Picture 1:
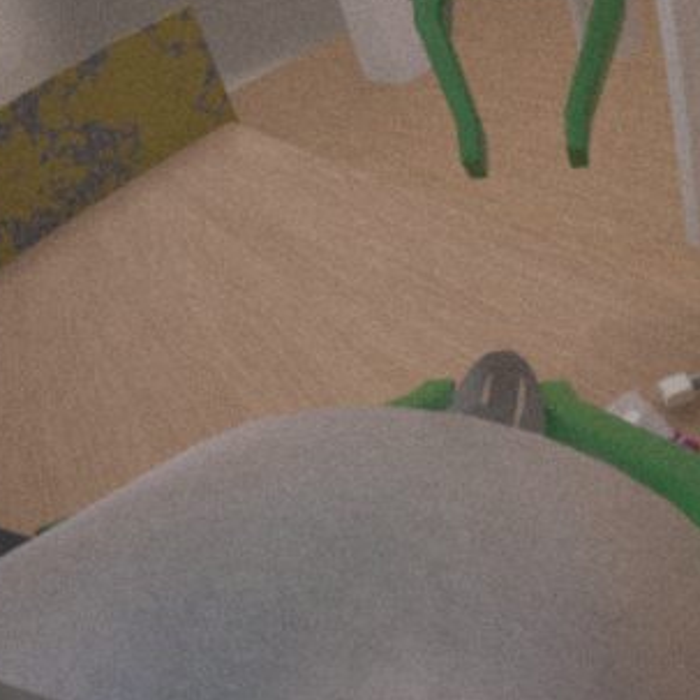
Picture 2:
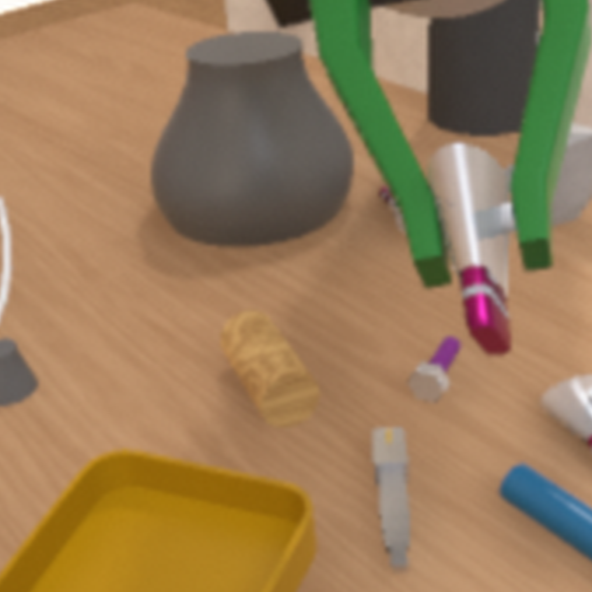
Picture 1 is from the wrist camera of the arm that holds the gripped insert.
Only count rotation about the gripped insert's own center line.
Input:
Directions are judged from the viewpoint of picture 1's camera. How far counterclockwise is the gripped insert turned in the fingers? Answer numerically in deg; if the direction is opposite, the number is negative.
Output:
-8

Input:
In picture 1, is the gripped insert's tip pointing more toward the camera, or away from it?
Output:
Away

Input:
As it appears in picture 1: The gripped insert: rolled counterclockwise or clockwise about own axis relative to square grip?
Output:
Clockwise
